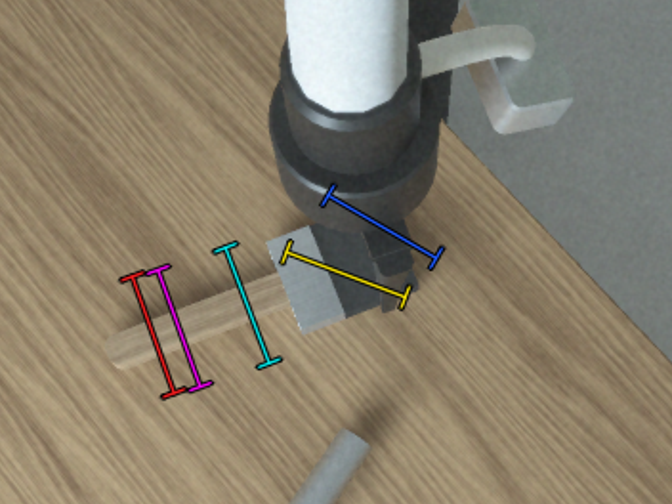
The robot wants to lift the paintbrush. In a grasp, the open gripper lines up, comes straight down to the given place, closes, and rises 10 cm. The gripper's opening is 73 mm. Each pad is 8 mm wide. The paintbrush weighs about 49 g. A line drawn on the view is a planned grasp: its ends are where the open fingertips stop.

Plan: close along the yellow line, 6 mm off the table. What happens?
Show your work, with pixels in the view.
Open fingertips: (286, 252) and (405, 297)
Way in: a finger hits the paintbrush at (280, 252).
Answer: A finger hits the paintbrush on the way in.
